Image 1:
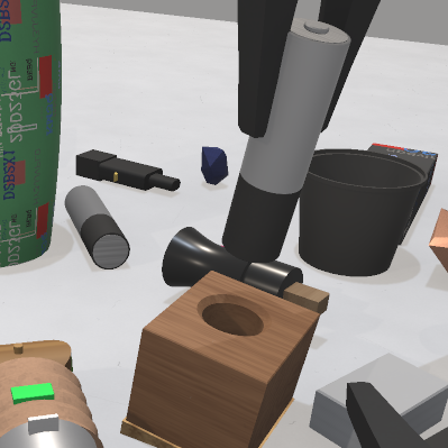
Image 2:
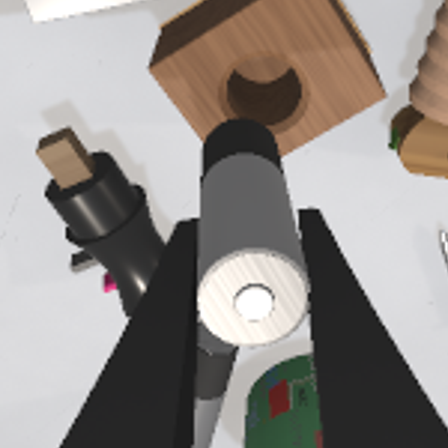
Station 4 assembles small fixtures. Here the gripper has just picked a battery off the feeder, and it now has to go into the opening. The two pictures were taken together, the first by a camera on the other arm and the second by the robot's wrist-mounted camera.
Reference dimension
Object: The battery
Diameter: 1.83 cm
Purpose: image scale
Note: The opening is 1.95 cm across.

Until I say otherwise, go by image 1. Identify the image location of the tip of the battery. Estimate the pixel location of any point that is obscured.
[250, 246]
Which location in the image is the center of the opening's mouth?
[234, 314]
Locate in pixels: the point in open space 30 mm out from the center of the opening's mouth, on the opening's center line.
[257, 226]
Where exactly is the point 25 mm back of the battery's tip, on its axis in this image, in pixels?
[272, 173]
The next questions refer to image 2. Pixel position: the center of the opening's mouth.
[264, 94]
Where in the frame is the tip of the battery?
[240, 154]
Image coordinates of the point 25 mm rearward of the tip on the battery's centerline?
[244, 197]
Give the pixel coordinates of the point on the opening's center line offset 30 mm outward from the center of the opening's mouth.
[266, 146]
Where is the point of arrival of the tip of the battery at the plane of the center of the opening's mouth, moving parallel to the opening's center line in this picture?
[241, 121]
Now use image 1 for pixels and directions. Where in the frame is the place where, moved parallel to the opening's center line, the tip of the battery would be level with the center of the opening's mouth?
[236, 299]
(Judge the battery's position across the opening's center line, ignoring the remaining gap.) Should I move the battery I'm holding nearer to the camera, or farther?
I should move it nearer.
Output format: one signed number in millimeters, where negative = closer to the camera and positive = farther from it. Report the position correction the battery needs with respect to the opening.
-9.5
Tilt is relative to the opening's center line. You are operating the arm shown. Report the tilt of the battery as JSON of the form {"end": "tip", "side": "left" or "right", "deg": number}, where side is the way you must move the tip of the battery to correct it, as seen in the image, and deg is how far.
{"end": "tip", "side": "right", "deg": 2}
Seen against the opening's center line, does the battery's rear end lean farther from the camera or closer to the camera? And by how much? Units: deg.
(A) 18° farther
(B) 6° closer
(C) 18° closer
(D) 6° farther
B
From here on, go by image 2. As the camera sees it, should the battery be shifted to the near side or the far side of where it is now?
the near side
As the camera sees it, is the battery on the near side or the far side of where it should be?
the far side
